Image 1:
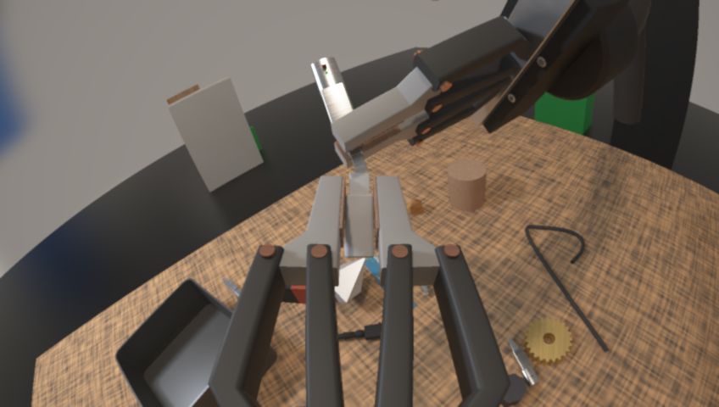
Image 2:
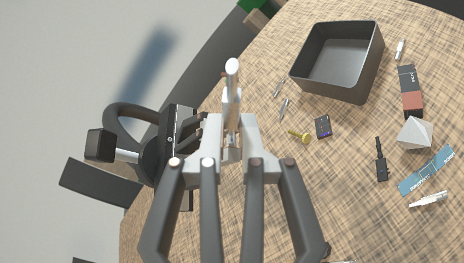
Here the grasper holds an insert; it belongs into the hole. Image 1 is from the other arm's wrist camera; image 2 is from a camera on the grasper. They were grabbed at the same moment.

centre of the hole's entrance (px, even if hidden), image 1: [359, 174]
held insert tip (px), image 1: [362, 172]
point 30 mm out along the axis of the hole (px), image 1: [359, 106]
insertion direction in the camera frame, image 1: [0.00, 0.98, -0.21]
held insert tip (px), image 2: [231, 138]
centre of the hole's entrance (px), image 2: [231, 137]
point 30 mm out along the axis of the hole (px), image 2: [231, 121]
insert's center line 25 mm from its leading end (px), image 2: [231, 113]
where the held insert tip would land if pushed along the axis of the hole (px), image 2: [231, 139]
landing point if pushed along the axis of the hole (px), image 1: [362, 174]
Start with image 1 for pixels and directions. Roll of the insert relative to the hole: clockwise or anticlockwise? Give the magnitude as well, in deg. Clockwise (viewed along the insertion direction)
Can't tell exactly from this view: probably between 16.0° clockwise and 17.0° anticlockwise. A closer look or another angle would help.
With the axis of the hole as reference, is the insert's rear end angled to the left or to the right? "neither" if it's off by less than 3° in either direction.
left
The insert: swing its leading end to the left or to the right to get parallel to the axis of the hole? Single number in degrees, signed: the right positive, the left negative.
-18.4
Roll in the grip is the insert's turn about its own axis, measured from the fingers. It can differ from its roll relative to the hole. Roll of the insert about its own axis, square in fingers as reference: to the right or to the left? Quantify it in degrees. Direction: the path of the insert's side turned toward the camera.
Unclear from this view: somewhere between 11.0° left and 22.0° right. I'd look again from closer, or from another side.
